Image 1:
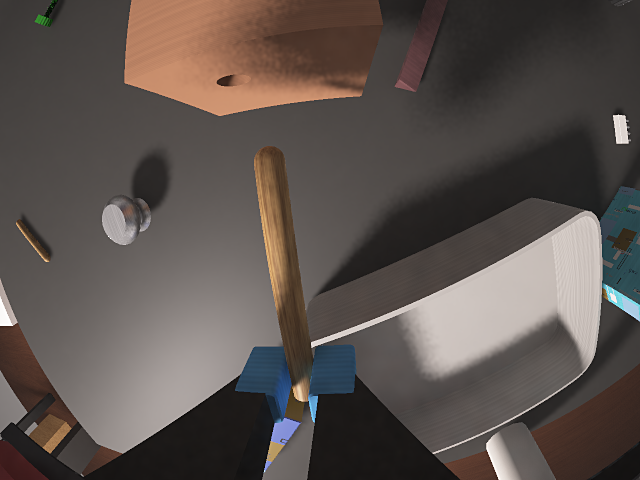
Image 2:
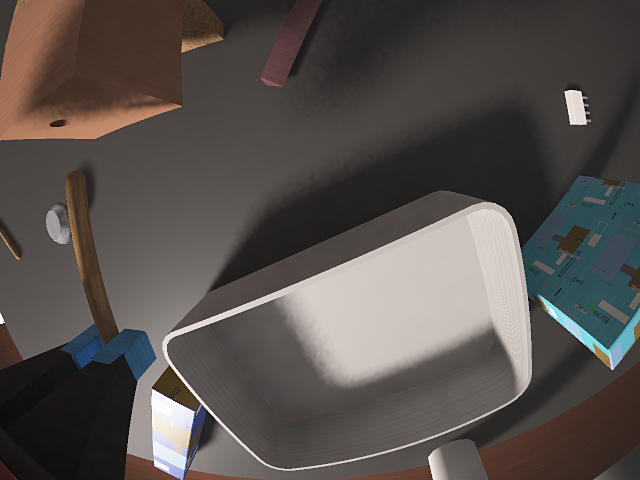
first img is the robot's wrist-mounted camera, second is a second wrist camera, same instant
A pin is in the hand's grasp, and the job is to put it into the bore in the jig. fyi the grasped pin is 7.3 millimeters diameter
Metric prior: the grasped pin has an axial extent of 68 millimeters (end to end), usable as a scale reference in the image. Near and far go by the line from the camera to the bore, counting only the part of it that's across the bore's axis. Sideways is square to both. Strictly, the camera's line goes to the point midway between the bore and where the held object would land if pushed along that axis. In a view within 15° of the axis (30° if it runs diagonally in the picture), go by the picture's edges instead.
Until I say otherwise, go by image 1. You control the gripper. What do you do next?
Swing the pin's rear end 5 degrees to the far side, pivoting on its tip. Shift the pin 7 mm left and 2 mm to the far side. Then slide it straight in.
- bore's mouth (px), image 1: [233, 80]
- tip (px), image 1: [267, 146]
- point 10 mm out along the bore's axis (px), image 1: [236, 118]
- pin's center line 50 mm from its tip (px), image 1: [296, 342]
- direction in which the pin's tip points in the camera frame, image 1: [-0.12, -0.98, -0.17]
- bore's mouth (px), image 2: [60, 123]
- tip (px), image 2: [74, 170]
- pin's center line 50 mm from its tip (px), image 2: [104, 322]
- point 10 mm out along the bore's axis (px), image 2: [61, 151]
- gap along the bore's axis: 18 mm
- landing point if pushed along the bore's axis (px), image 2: [71, 116]
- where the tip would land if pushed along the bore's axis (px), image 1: [261, 75]
